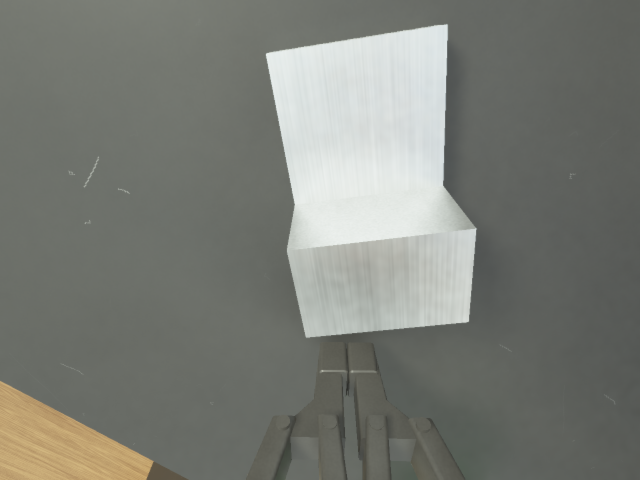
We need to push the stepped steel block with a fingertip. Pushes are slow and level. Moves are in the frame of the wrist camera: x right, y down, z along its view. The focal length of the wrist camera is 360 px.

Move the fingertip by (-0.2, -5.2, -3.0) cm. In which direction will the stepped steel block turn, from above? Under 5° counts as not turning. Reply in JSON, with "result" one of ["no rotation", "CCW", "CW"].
{"result": "CW"}

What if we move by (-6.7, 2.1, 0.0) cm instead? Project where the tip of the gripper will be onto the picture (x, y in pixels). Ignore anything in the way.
(188, 405)
